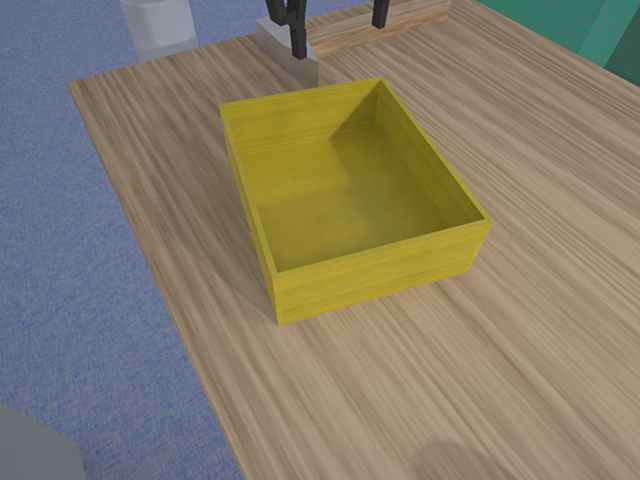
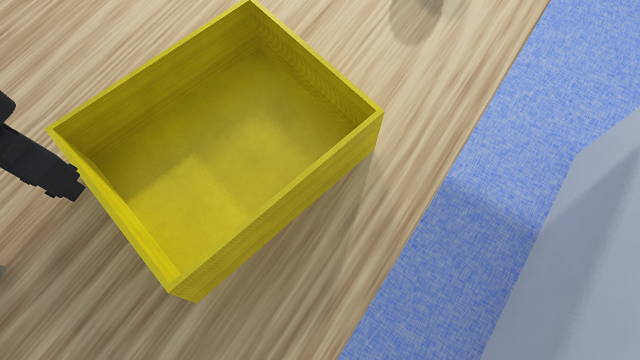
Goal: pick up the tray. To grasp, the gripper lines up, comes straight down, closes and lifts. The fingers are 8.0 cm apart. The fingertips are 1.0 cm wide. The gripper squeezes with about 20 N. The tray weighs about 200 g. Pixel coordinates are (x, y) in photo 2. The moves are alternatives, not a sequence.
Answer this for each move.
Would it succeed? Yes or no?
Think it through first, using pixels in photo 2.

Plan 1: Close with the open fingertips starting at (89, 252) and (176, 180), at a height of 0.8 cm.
Way in: clear.
The fingers overlap it by 5.1 cm from their tips.
Width at the pads: 0.4 cm
Once gripped, the pads press on it head-on.
Weight: about 200 g
Center of mass: (227, 145), 8.9 cm horizontally from the middle of where it's gripped
The pads can hold that.
Answer: Yes

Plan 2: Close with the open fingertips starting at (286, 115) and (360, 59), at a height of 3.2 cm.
Way in: clear.
The fingers overlap it by 2.7 cm from their tips.
Width at the pads: 0.3 cm
Once gripped, the pads press on it head-on.
Weight: about 200 g
Center of mass: (227, 145), 9.0 cm horizontally from the middle of where it's gripped
The pads can hold that.
Answer: Yes
